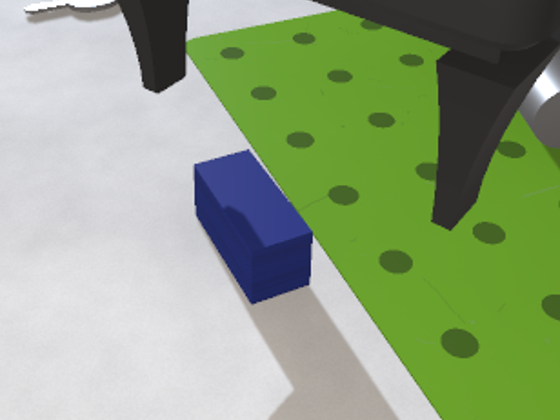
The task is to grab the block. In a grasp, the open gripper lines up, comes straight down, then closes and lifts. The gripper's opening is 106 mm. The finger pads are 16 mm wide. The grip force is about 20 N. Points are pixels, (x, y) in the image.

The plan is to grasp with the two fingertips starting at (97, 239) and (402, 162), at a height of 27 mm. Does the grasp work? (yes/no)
no
